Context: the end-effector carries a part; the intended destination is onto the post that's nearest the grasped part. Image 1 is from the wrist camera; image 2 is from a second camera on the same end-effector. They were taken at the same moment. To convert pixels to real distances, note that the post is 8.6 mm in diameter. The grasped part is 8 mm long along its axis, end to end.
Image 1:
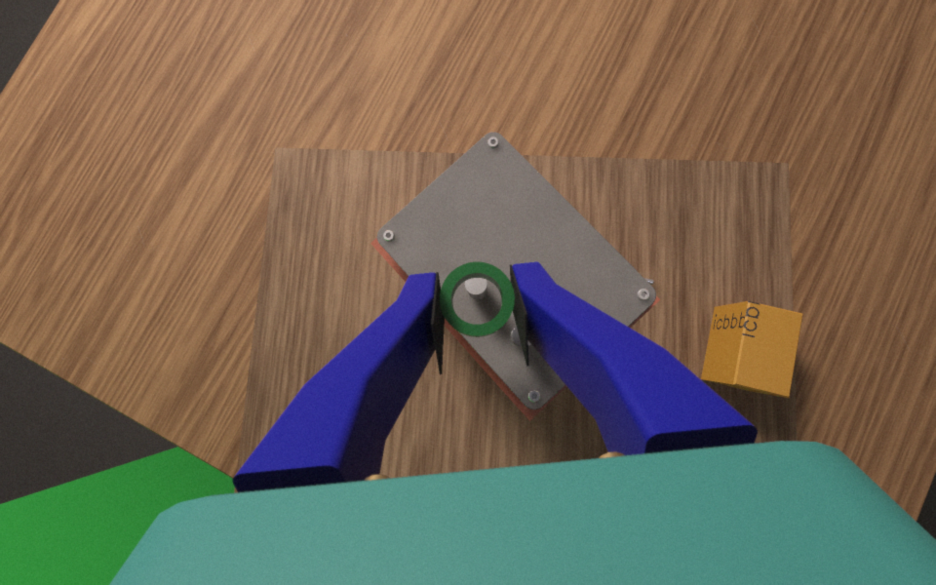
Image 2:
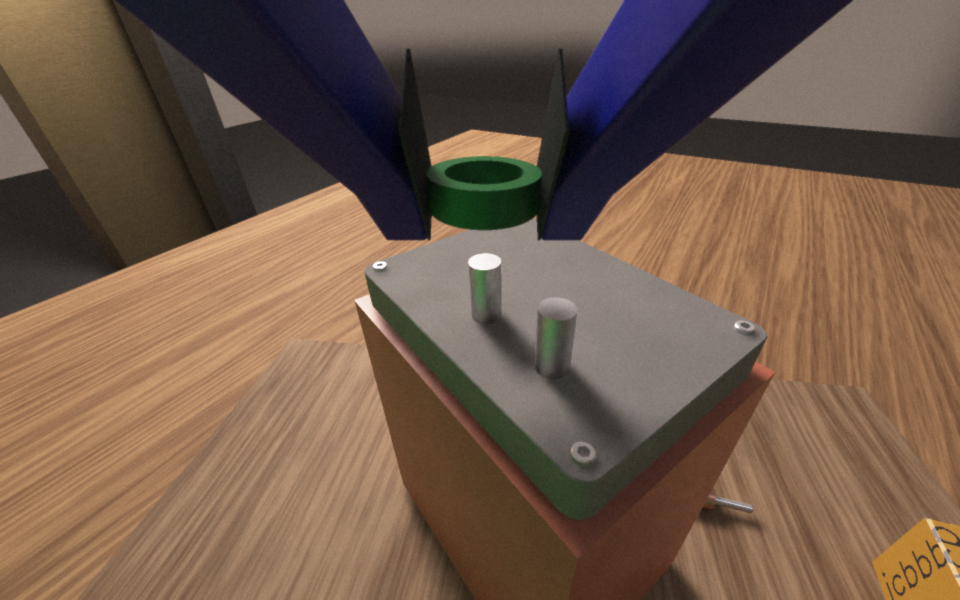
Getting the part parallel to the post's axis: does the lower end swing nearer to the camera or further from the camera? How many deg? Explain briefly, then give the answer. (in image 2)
Lower end at (484, 208)
10 mm back along its center line: (484, 161)
If it were straight, that would be at (482, 162)
The difference has a component of 0.4 px further from the camera
At about 1.49 px/mm, that's 0.4 / 1.49 = 0.3 mm
Its tail end leans asin(0.3 / 10) = 2° that way, so its lower end points nearer to the camera
Answer: 2° further

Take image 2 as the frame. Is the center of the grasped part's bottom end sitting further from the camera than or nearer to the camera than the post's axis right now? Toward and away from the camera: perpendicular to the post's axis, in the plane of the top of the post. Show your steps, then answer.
Lower end at (484, 208), post at (484, 261)
Gap along the axis ≈ 18.6 mm
Pushed straight on, it lands at (486, 280)
Its miss has a component of 18.6 px nearer to the camera
Scale that way ≈ 2.03 px/mm
Offset = 18.6 / 2.03 = 9.2 mm
Answer: nearer
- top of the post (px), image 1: (475, 283)
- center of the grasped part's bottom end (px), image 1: (477, 301)
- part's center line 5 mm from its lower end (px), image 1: (477, 299)
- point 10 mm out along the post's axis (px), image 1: (474, 279)
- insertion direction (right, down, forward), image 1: [0.06, 0.11, 0.99]
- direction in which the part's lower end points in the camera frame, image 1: [0.03, 0.14, 0.99]
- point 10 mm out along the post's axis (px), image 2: (483, 226)
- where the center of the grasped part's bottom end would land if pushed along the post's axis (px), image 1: (479, 306)
